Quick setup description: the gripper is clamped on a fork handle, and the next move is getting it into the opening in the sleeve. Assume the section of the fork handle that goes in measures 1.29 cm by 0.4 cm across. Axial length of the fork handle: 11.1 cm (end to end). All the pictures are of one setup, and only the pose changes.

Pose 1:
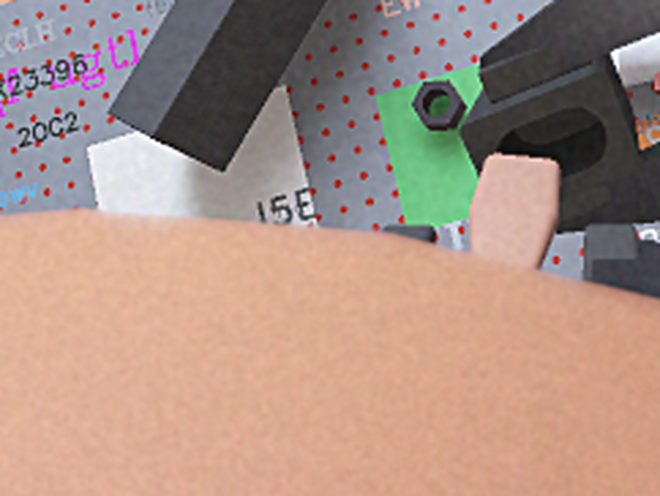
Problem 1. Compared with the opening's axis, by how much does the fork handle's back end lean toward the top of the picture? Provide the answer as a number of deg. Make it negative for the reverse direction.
2

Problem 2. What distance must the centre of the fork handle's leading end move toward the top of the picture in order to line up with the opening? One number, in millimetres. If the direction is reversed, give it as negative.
2

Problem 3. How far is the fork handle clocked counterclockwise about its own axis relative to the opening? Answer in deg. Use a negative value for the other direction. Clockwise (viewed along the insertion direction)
-28

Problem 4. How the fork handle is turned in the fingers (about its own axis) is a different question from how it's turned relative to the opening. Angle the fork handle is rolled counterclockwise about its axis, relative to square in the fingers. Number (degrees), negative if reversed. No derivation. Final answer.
-6
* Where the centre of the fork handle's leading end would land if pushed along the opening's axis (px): (524, 159)

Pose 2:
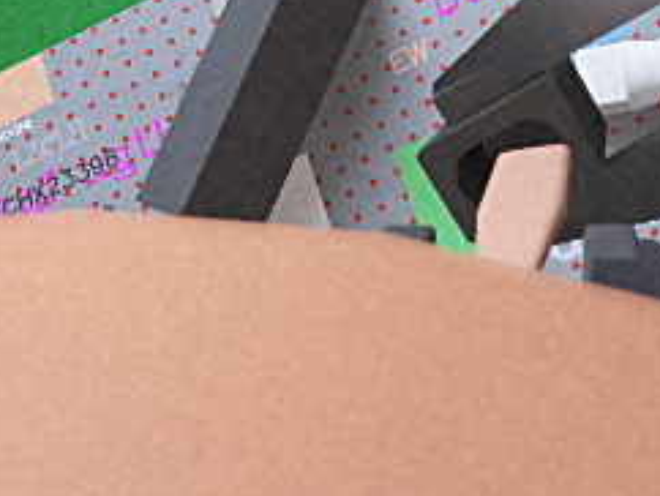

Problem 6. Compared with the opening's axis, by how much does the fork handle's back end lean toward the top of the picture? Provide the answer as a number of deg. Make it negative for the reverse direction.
-2

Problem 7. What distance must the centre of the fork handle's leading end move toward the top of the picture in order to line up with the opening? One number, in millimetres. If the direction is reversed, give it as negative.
-2

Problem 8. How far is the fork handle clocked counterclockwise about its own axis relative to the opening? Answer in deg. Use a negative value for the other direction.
-21

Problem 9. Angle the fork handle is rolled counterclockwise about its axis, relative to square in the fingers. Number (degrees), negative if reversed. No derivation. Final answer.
8
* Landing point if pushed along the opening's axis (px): (536, 153)

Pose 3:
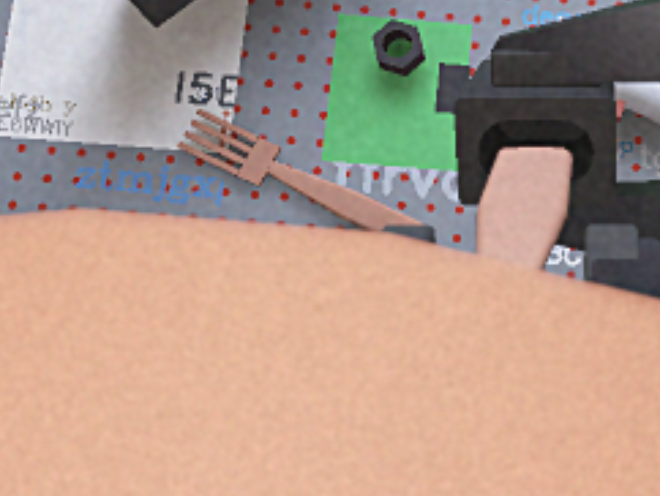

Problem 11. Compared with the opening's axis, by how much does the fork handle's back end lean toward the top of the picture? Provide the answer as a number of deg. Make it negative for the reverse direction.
0

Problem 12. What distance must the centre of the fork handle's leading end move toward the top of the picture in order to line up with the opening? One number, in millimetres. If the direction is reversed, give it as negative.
0

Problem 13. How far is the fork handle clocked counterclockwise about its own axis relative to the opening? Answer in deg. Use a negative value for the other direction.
0

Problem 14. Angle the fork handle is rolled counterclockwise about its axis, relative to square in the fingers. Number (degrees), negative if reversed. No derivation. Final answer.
0
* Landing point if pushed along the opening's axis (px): (536, 152)

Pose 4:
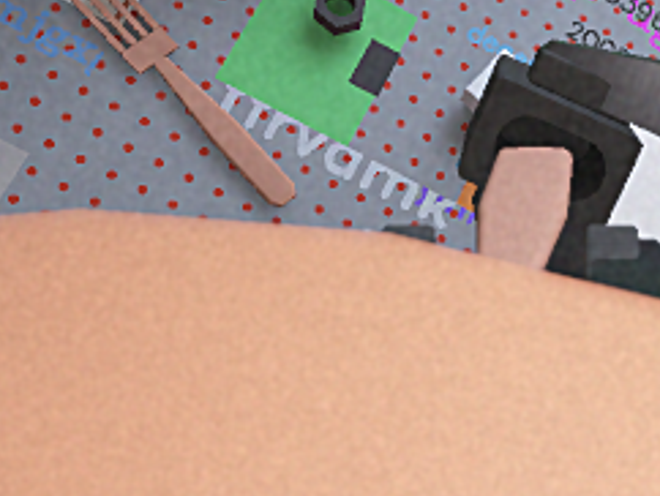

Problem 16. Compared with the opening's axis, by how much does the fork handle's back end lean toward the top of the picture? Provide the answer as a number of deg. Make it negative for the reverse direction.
-3

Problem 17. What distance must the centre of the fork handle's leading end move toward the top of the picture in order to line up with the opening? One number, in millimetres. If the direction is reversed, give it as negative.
-1

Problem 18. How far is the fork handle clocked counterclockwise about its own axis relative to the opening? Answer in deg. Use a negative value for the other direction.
25

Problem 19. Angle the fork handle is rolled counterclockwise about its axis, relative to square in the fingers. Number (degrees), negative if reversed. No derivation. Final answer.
0
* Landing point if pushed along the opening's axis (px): (535, 153)

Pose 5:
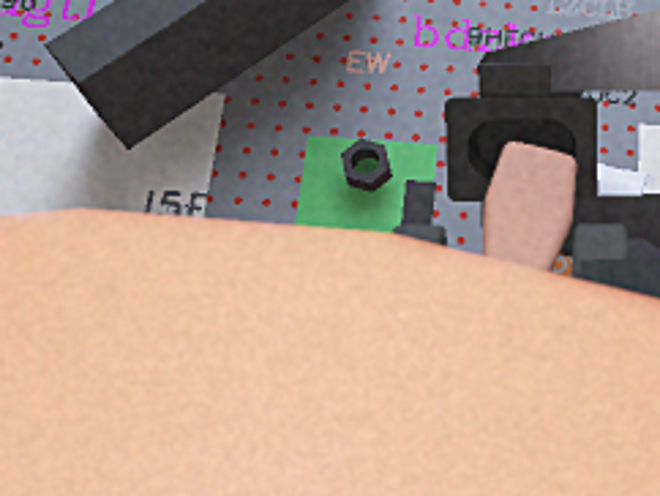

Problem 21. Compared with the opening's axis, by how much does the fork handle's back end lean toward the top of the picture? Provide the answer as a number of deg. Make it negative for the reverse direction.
-10

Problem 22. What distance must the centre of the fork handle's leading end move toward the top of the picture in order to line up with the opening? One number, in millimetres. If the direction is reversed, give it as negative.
0

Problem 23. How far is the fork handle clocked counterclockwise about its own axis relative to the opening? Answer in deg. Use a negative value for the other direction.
-14

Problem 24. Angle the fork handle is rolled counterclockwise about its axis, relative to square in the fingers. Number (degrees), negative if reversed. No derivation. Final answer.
-14
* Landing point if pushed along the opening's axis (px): (540, 150)

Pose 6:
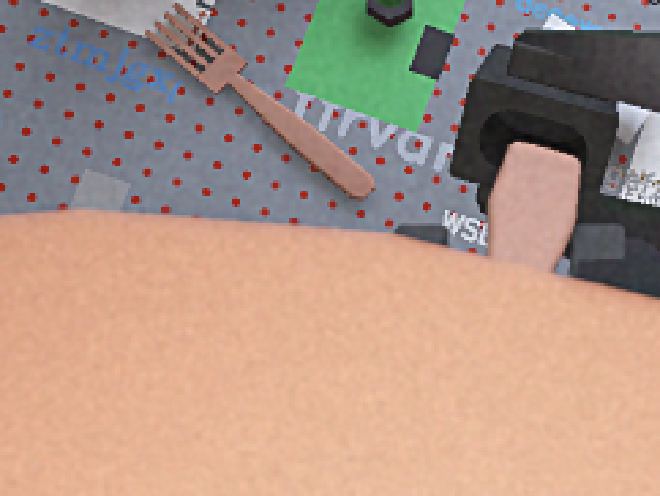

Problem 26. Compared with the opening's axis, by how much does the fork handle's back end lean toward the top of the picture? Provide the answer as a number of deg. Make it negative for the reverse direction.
0

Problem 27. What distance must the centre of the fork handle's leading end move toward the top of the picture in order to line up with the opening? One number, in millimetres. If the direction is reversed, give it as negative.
-1

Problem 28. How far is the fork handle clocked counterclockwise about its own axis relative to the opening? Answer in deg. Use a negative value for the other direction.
0

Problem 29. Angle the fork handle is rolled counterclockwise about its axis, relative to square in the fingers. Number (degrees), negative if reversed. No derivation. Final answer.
-16
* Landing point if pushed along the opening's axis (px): (547, 141)
